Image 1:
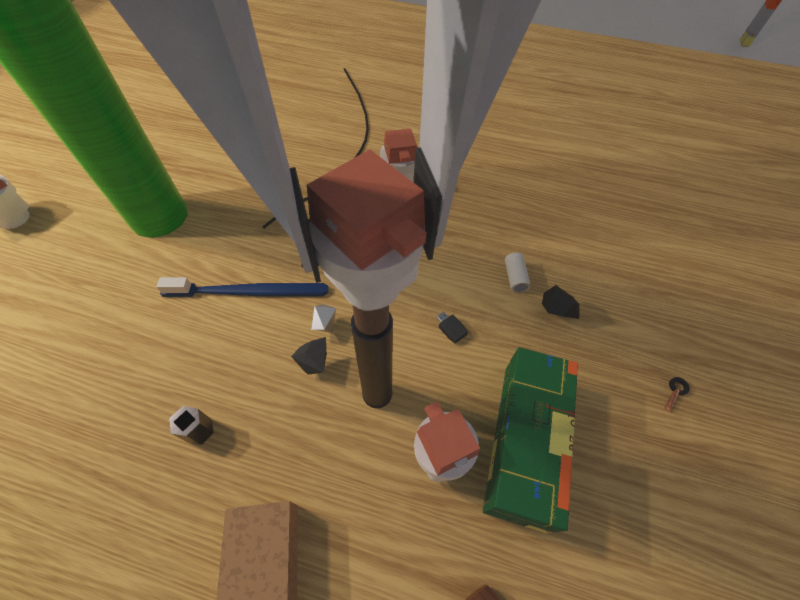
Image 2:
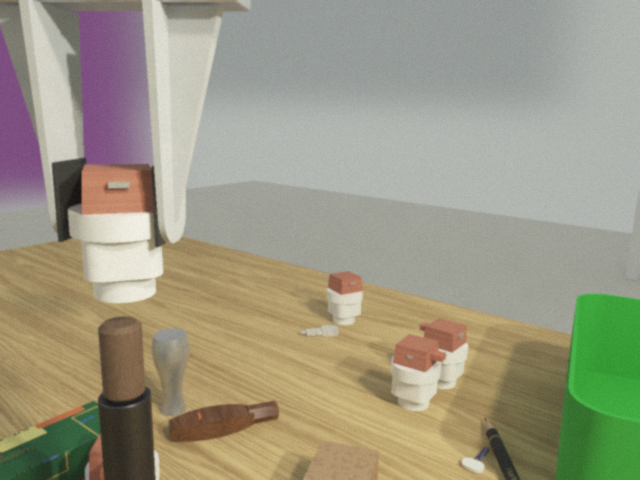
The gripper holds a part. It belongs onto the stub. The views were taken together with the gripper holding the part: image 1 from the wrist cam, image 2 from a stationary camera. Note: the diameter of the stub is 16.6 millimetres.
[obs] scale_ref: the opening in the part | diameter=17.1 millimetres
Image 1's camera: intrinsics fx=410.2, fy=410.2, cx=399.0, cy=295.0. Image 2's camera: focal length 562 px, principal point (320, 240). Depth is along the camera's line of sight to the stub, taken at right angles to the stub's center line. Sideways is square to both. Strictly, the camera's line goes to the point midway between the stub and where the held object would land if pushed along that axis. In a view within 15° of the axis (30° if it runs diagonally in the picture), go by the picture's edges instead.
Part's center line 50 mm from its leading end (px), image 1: (365, 190)
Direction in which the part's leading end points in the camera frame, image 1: [-0.02, 0.53, 0.85]
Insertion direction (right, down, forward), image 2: [-0.02, 0.97, 0.24]
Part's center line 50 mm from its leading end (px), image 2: (117, 169)
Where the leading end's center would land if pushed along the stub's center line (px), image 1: (372, 297)
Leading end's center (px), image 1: (371, 284)
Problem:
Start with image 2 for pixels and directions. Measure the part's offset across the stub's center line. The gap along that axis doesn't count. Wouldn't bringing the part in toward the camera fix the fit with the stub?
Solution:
Yes
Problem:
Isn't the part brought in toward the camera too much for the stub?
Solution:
No
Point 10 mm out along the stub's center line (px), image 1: (368, 272)
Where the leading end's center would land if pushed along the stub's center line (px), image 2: (126, 316)
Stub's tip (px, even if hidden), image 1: (369, 285)
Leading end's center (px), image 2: (125, 293)
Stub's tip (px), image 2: (119, 322)
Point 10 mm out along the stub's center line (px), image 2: (118, 298)
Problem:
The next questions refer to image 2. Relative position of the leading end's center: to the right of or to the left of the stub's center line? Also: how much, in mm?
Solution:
Right, 3 mm
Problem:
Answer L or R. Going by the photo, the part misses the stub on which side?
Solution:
R
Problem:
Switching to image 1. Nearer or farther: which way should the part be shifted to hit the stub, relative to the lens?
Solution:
Farther
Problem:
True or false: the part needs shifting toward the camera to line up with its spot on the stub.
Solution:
False
